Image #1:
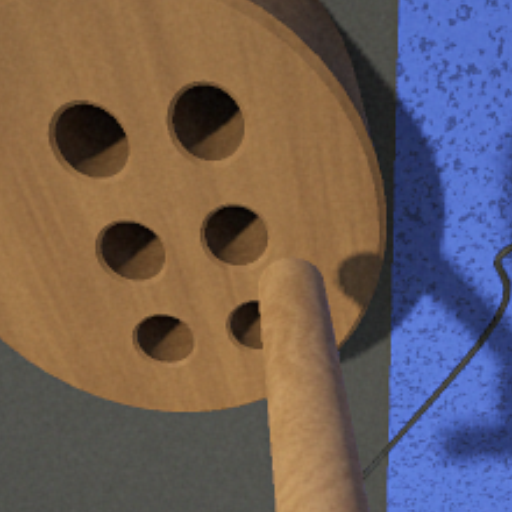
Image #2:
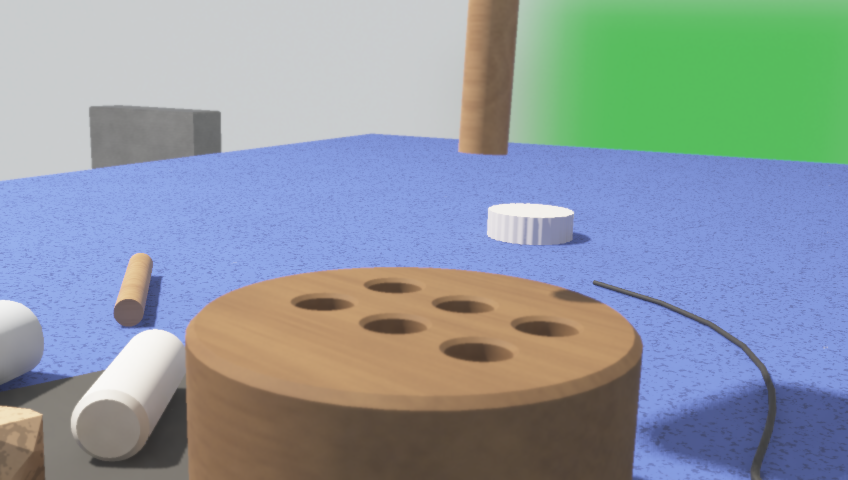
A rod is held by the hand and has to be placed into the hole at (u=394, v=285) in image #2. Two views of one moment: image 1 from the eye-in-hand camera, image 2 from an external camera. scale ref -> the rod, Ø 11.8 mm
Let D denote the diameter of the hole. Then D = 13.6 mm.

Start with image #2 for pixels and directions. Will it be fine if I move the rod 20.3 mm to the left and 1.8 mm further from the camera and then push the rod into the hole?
Yes. It's already straight, so go ahead.
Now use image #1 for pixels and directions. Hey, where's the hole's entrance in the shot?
(208,126)
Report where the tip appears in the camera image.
(291,288)
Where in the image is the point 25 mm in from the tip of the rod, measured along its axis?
(303,376)
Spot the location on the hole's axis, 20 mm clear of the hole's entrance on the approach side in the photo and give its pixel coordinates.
(202,171)
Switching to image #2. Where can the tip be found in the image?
(482,153)
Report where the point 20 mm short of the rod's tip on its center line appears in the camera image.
(489,67)
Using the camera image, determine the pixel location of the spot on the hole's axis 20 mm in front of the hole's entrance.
(396,205)
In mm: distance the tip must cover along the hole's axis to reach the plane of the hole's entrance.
33.5 mm
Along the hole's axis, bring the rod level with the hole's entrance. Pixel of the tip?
(477,289)
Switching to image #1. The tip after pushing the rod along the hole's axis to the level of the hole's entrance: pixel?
(287,201)
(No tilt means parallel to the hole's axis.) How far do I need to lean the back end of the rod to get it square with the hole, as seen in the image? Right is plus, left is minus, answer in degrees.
-3°
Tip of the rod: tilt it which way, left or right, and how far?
3° to the right
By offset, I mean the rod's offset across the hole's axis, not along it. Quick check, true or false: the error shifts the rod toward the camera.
False
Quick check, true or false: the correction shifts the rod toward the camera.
True
